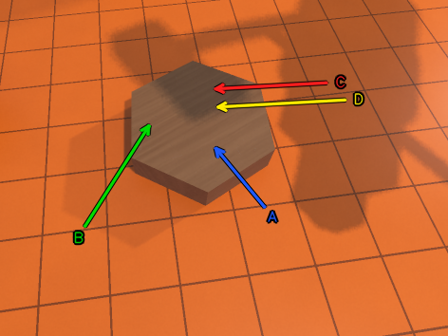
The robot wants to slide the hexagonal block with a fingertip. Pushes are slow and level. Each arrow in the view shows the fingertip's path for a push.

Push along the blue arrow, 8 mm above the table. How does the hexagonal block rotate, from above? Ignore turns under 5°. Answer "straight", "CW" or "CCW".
straight
